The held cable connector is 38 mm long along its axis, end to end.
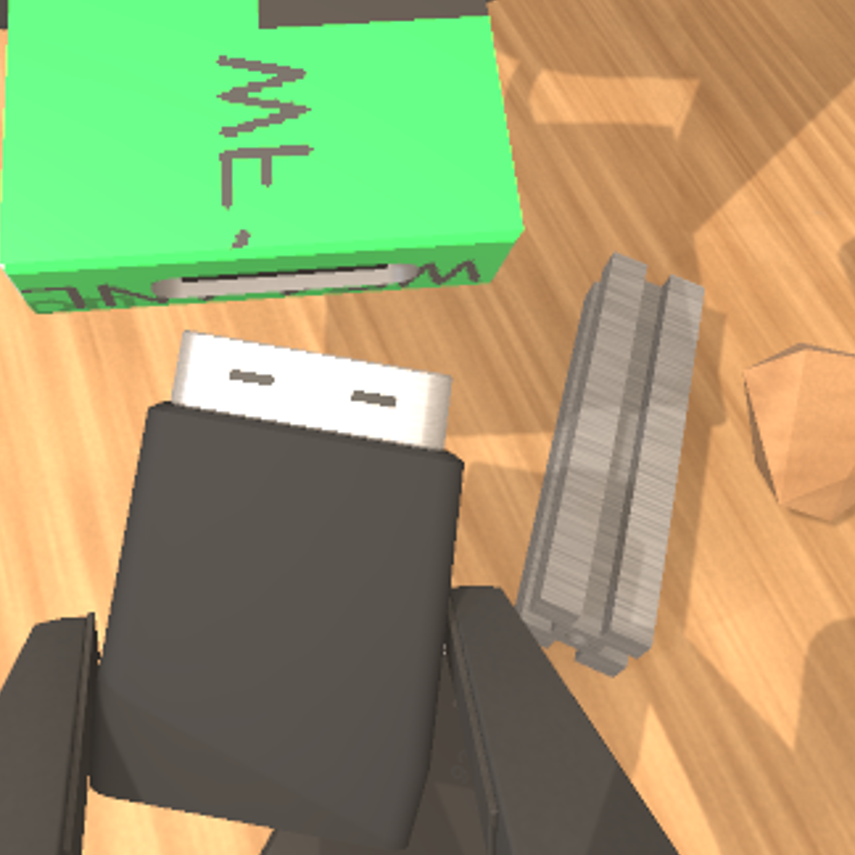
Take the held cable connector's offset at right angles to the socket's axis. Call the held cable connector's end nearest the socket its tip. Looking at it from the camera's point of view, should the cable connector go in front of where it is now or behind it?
behind

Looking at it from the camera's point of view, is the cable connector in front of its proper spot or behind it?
front

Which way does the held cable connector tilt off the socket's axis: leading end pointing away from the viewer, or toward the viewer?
Toward

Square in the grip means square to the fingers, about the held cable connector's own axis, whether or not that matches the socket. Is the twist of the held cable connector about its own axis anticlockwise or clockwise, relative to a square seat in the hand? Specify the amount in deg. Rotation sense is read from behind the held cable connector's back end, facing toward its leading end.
Anticlockwise, 1.3°

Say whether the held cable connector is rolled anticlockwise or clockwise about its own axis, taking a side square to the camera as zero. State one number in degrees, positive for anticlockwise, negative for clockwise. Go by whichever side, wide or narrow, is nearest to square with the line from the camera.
-1.3

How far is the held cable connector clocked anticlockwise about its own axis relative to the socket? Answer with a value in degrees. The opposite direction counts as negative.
0.0

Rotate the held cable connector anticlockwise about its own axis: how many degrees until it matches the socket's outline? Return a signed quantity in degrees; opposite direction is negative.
0.0

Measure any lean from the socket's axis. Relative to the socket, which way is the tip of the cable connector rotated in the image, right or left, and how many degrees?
Right, 13.6 degrees

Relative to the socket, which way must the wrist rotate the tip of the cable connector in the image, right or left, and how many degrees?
Left, 13.6 degrees

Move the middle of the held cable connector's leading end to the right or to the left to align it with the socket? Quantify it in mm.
Left, 2.6 mm

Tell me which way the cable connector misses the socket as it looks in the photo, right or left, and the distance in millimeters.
Right, 2.6 millimeters

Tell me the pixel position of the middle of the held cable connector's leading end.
(317,352)

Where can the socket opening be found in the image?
(285,281)

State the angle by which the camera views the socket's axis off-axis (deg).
75.7°

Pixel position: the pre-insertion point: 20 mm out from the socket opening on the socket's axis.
(300,496)

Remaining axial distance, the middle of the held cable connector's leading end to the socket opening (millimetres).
7.5 mm

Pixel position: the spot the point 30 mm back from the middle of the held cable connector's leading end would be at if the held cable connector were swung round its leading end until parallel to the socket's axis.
(345,716)

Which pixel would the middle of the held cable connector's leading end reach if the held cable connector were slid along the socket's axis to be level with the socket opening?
(311,274)
